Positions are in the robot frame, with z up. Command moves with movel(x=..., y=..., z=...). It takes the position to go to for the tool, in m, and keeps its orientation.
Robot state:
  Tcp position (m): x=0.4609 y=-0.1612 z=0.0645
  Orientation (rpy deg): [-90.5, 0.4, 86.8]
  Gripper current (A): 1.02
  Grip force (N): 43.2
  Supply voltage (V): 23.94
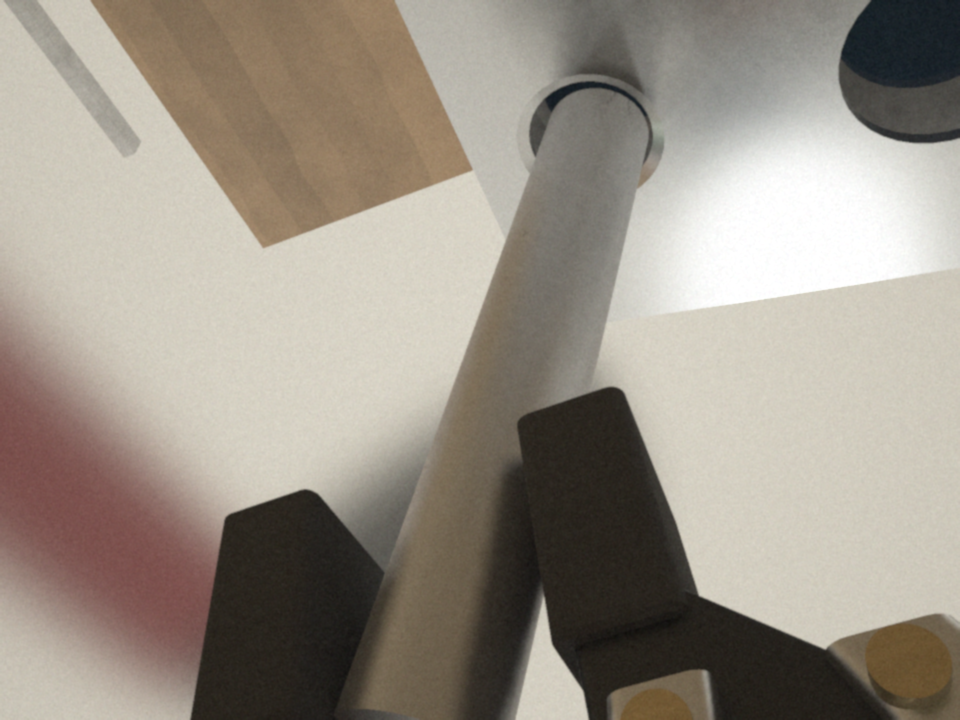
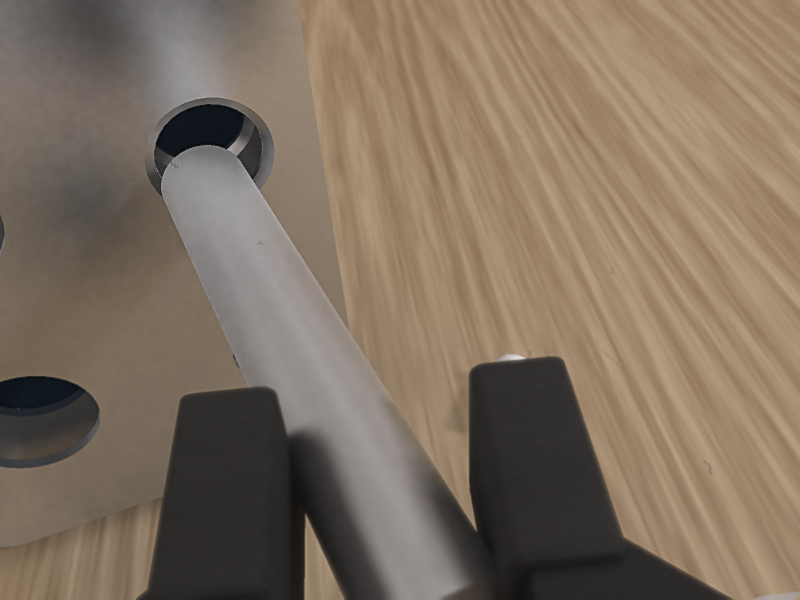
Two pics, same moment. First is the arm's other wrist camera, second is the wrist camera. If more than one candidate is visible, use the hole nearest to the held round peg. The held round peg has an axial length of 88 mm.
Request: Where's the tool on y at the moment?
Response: -0.1612
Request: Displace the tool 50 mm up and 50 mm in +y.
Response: movel(x=0.4609, y=-0.1112, z=0.1145)
